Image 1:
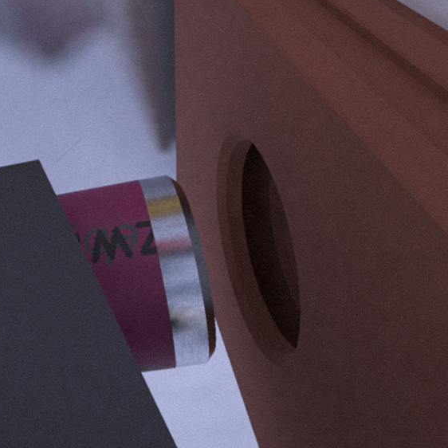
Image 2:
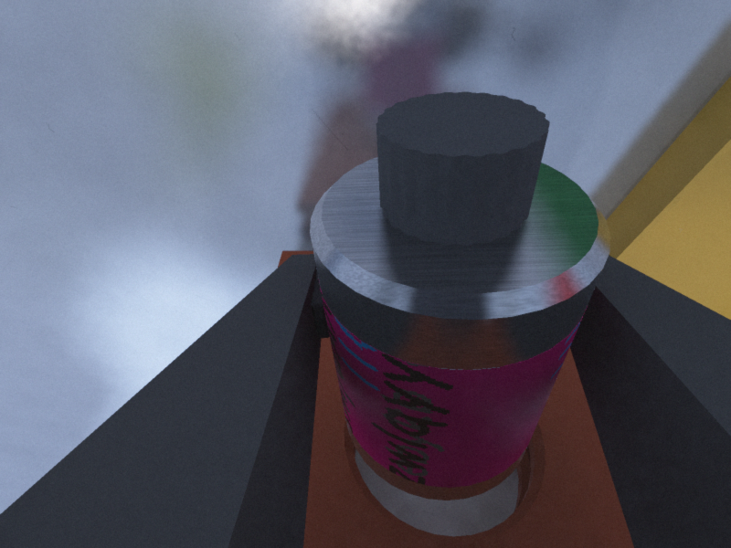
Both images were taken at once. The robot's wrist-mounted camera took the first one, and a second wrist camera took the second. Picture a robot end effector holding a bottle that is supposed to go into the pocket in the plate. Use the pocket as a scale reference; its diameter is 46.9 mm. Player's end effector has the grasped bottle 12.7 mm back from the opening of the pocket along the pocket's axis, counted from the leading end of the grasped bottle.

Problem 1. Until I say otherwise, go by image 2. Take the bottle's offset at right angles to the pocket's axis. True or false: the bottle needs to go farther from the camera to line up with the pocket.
True
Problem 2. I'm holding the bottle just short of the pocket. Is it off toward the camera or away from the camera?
It's off toward the camera.
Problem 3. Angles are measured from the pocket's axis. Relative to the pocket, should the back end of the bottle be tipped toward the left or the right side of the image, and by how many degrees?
Toward the right side, 3 degrees
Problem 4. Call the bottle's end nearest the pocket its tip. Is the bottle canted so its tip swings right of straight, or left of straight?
Right
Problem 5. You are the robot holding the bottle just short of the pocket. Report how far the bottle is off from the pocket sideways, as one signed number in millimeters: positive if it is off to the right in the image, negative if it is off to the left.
-2.8 mm
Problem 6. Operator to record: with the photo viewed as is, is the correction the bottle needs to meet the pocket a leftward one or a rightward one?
Rightward
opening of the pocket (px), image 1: [249, 245]
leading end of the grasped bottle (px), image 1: [192, 264]
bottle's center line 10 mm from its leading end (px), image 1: [148, 271]
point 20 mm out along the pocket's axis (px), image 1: [158, 257]
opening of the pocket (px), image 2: [441, 429]
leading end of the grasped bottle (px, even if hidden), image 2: [434, 406]
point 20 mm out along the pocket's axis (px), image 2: [451, 385]
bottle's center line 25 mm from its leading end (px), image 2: [440, 338]
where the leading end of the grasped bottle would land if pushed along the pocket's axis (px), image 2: [430, 432]
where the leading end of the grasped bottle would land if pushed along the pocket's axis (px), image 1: [249, 257]
